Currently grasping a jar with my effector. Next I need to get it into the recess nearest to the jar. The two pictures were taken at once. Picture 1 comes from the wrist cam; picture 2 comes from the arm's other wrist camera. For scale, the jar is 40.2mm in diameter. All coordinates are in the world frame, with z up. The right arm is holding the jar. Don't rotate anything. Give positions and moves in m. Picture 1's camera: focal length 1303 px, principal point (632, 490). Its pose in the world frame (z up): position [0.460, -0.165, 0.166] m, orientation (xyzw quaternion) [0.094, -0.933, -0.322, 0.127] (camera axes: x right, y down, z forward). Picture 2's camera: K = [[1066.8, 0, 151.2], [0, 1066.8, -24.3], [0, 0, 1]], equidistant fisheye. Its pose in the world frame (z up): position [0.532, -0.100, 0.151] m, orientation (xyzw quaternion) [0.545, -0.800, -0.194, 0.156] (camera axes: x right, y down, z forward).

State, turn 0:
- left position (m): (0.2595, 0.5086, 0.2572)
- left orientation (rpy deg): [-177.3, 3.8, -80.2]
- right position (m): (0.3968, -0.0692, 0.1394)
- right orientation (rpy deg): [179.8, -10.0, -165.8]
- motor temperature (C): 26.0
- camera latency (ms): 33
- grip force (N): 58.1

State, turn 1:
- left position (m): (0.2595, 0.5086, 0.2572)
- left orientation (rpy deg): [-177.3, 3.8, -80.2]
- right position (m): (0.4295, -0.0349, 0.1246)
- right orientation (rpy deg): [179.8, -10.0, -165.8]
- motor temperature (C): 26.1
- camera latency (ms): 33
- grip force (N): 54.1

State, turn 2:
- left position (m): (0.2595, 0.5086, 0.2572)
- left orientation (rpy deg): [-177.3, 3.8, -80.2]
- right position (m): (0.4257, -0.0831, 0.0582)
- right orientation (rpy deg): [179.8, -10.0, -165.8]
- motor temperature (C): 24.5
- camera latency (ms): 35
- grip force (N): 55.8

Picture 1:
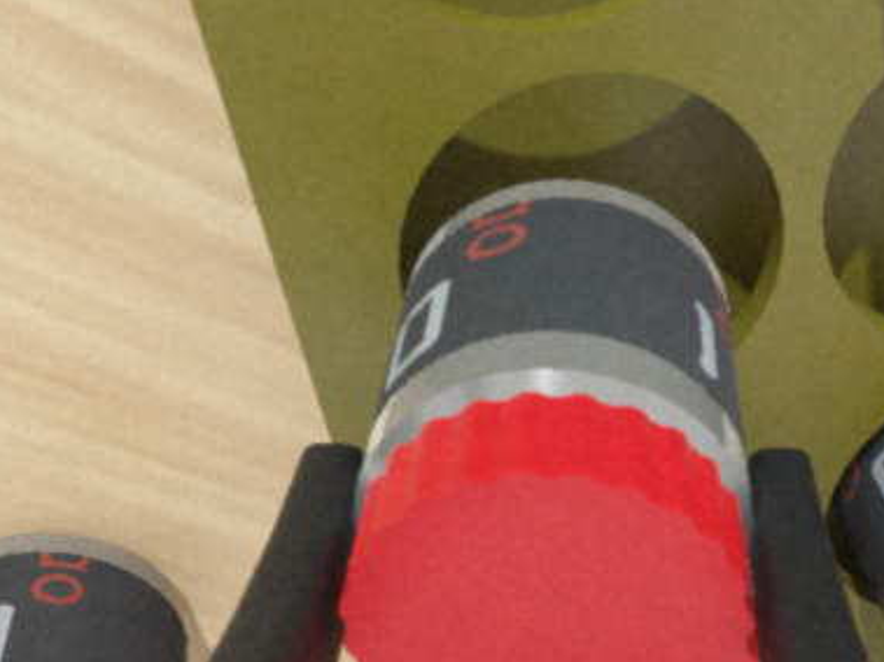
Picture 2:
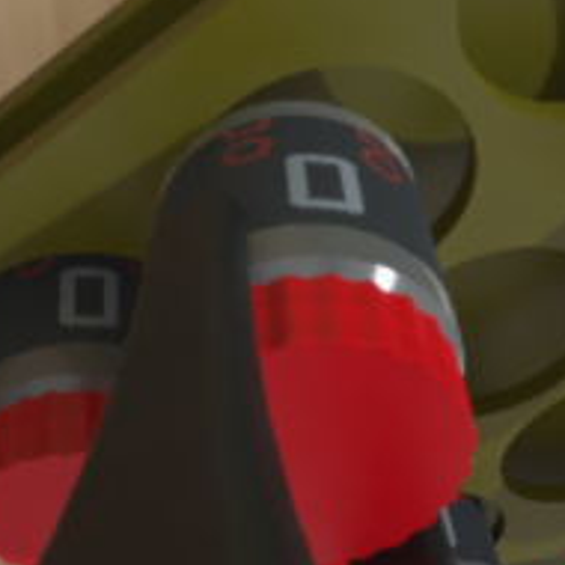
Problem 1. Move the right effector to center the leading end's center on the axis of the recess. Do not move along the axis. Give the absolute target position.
(0.4234, -0.0901, 0.0582)
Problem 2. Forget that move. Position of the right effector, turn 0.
(0.3968, -0.0692, 0.1394)
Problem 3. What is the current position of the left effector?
(0.2595, 0.5086, 0.2572)
